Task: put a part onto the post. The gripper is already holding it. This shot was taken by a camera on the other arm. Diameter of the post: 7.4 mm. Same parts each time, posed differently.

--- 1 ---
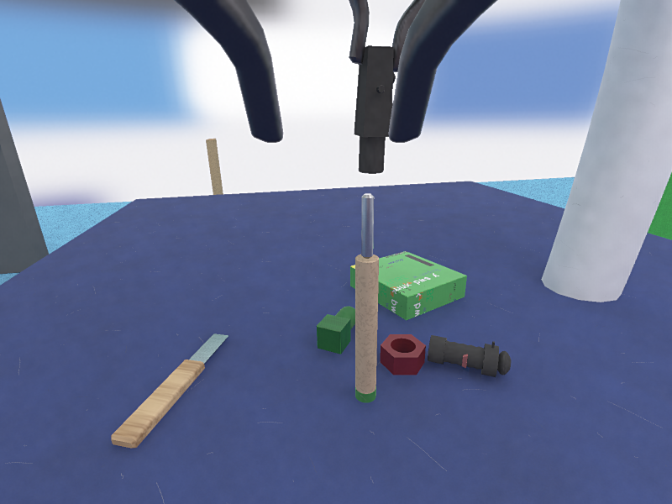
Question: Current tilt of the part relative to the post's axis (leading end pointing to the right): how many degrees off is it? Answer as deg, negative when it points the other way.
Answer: -2
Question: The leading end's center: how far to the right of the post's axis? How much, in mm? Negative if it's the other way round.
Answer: 1.7
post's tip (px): x=367, y=194
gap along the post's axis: 13.3 mm

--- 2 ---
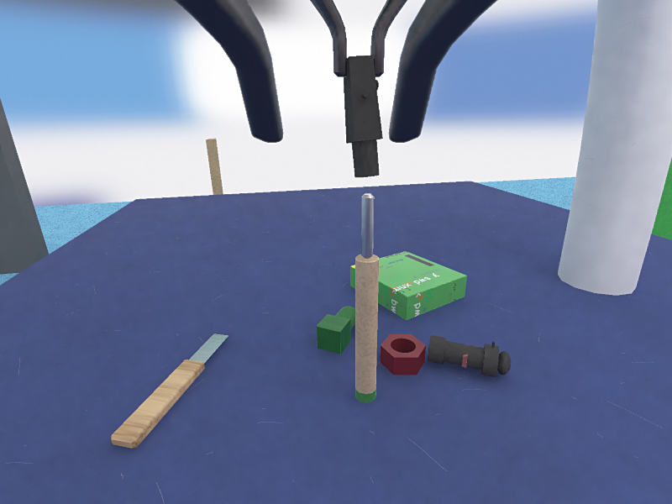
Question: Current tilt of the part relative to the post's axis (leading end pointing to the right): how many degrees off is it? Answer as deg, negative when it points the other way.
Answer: 6
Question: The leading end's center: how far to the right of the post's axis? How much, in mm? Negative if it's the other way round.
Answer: -0.6
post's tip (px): x=367, y=194
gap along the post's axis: 10.2 mm

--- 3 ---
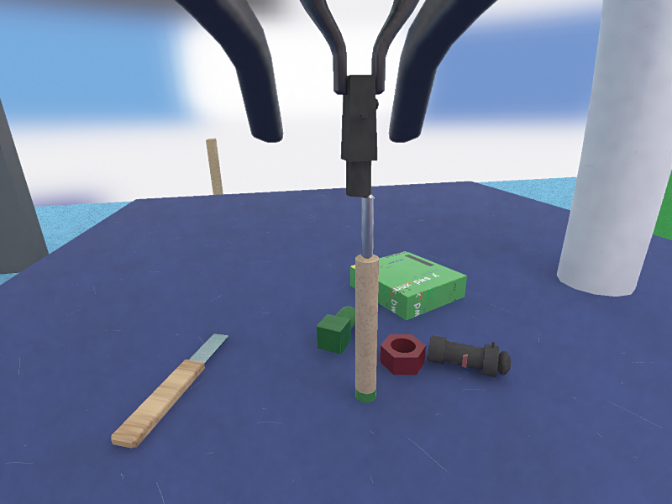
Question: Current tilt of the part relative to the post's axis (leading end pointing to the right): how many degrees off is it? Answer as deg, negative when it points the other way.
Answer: 0
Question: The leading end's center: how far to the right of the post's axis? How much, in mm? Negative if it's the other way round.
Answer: -5.5
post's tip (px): x=367, y=194
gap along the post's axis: 0.3 mm

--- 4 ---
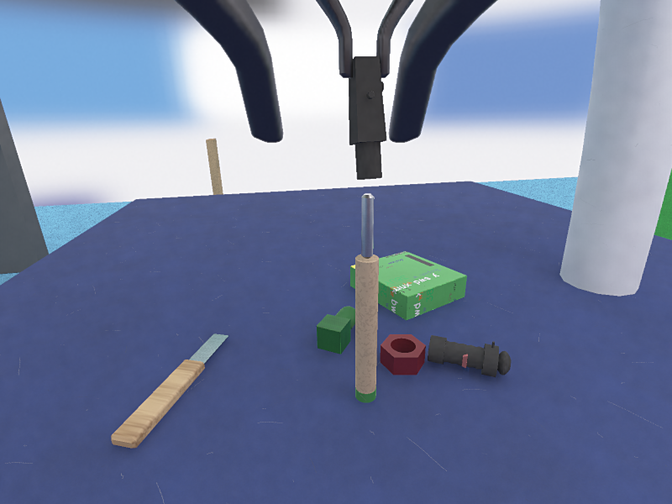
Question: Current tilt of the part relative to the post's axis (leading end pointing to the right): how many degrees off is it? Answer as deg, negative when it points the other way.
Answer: 4
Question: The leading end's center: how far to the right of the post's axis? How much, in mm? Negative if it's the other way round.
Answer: 0.9
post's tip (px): x=367, y=194
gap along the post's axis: 9.5 mm

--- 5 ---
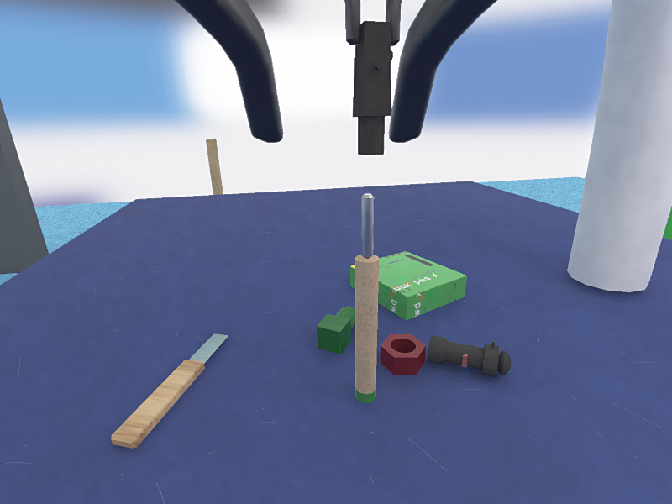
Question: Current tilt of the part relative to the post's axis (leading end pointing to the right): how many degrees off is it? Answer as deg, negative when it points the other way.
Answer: 0
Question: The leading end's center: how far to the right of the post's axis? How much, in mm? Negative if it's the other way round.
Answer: 1.5
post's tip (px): x=367, y=194
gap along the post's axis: 23.4 mm

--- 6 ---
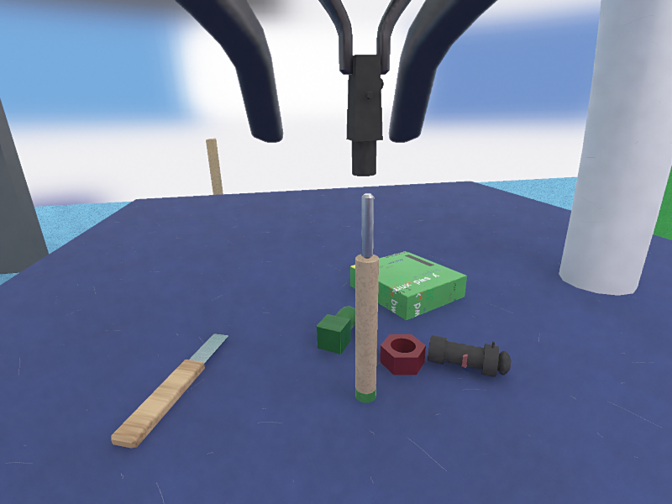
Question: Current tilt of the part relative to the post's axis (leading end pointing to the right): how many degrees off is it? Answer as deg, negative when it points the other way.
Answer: 0
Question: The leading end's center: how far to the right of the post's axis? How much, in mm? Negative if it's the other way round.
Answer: -2.3
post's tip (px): x=367, y=194
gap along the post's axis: 10.8 mm

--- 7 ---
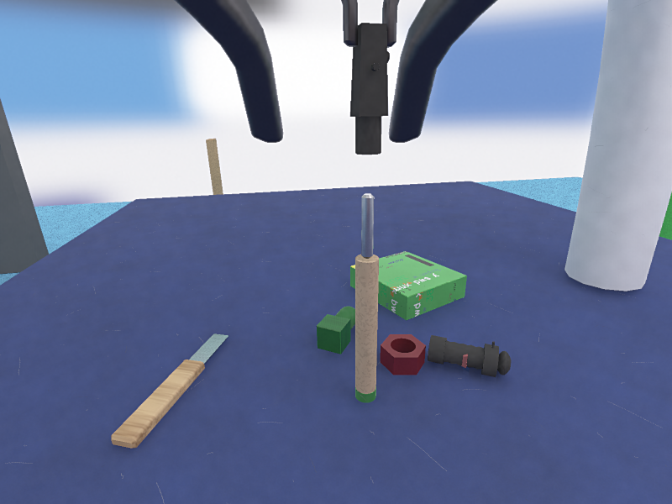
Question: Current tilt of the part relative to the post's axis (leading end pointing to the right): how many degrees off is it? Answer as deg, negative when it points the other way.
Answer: 0
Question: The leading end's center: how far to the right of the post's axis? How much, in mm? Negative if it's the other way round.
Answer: 0.0
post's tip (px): x=367, y=194
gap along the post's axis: 23.4 mm

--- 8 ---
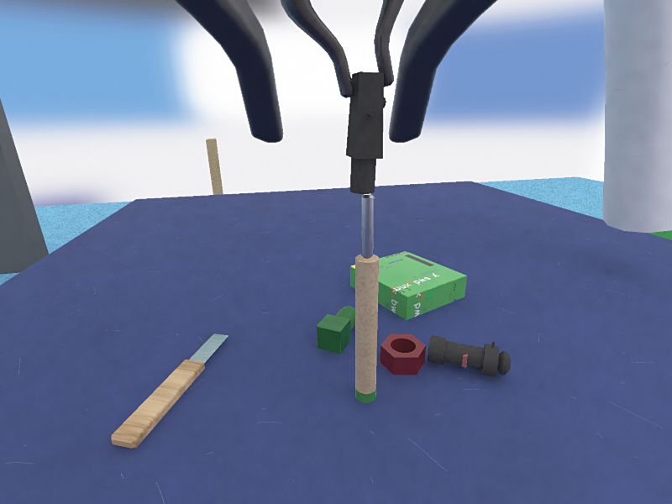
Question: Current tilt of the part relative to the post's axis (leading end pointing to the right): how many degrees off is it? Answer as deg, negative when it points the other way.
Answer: -2
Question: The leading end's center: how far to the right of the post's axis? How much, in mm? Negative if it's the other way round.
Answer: -3.3
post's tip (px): x=367, y=194
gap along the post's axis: 1.6 mm
